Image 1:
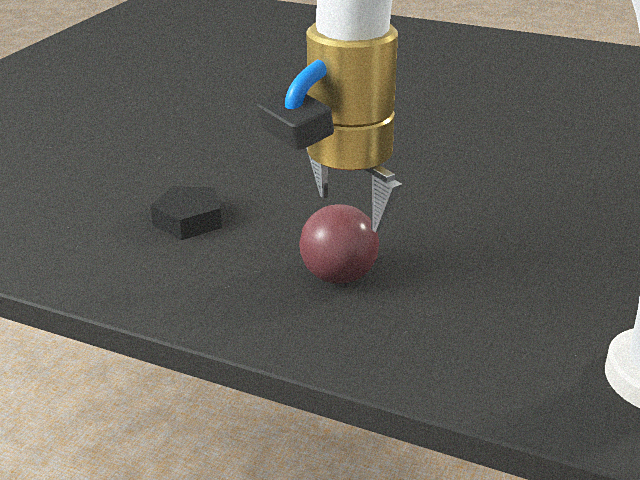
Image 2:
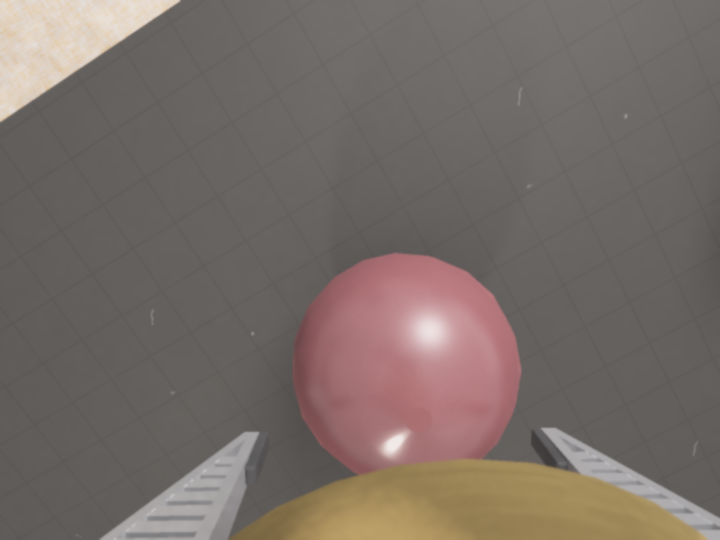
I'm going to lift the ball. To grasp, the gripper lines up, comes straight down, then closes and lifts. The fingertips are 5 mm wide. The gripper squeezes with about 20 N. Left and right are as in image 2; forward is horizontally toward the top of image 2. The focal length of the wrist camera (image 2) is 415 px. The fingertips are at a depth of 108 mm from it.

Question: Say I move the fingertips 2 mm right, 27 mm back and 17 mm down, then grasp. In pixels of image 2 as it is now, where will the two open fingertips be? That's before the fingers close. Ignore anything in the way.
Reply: (289, 489) and (507, 486)

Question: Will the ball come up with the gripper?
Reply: No
